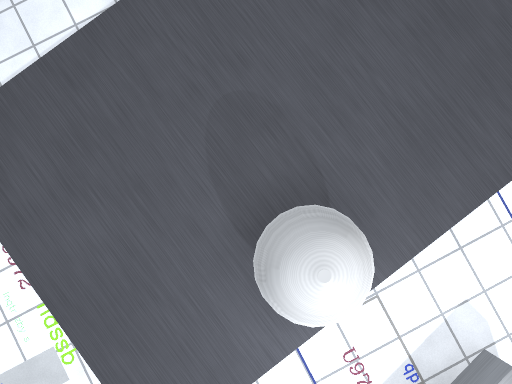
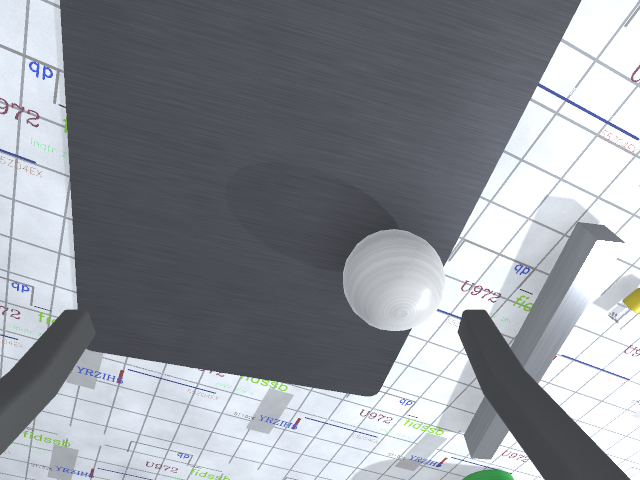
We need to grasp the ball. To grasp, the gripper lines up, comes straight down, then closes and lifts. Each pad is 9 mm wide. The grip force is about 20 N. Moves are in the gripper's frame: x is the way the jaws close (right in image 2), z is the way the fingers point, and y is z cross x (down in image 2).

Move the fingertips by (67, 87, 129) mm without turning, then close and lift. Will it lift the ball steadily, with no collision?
Yes.
